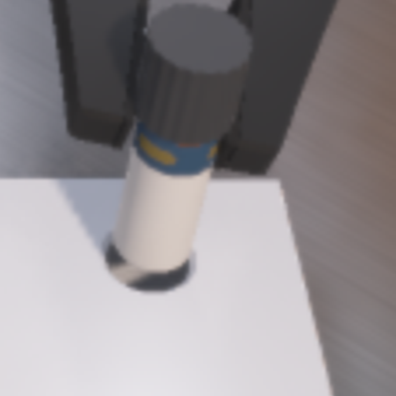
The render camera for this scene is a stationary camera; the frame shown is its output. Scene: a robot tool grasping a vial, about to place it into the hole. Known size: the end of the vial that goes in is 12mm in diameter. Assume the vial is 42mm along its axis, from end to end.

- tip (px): (151, 245)
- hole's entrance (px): (148, 256)
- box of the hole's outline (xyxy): [106, 225, 190, 288]
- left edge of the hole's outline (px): (106, 248)
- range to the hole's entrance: 37.9 cm
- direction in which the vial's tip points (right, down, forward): [-0.14, 0.81, 0.57]
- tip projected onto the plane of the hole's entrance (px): (148, 264)
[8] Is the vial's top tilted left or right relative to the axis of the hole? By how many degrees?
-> 2.0 degrees right
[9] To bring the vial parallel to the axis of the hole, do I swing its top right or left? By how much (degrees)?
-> 2.0 degrees left
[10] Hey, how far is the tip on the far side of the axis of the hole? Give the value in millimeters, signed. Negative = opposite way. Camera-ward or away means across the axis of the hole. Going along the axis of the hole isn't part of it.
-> -2
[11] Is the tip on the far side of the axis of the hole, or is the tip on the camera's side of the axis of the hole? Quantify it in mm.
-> 2 mm to the camera's side
